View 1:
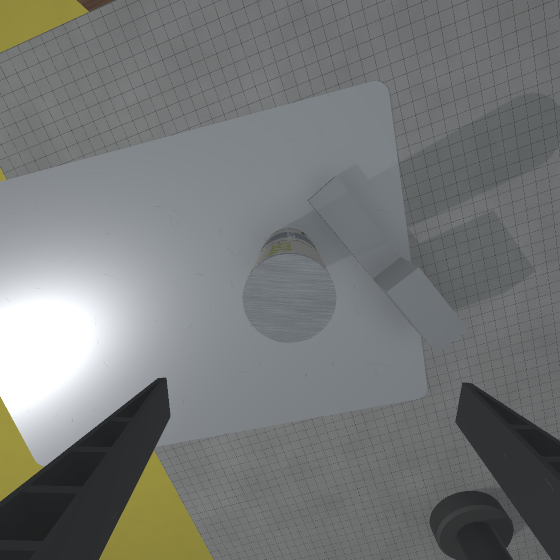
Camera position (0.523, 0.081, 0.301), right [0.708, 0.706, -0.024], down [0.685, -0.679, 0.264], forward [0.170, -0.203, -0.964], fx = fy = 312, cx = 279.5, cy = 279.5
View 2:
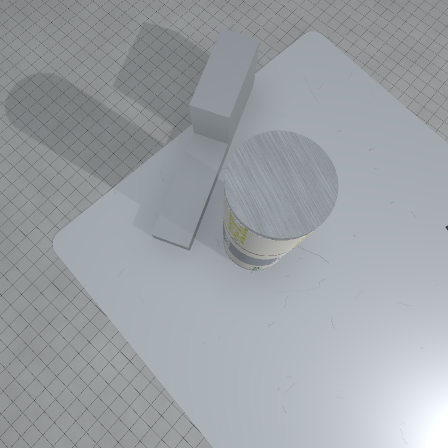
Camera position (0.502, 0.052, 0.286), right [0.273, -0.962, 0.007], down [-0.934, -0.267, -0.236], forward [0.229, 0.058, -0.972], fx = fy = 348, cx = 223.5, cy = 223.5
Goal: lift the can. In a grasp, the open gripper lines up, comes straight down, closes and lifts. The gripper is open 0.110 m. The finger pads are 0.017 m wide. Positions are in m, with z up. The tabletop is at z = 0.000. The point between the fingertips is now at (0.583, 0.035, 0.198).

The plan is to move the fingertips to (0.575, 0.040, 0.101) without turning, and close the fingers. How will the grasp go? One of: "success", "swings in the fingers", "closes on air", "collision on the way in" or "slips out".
success
